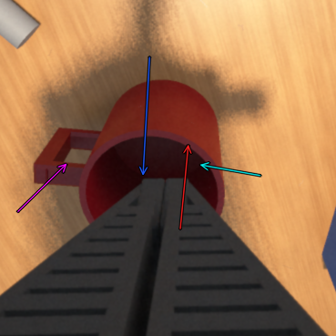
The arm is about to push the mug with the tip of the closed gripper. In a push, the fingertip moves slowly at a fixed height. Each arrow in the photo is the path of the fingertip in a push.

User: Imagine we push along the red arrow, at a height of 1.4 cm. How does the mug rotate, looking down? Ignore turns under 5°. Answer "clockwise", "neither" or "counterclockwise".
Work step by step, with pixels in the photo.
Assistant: The push goes from (180, 228) to (188, 145).
In the photo, it goes mostly up.
The center of mass is at (149, 154). Projected to the push's height, it's at (152, 139).
The push's line passes right of the center of mass.
Pushing up, right of the center of mass, turns it counterclockwise.
Answer: counterclockwise
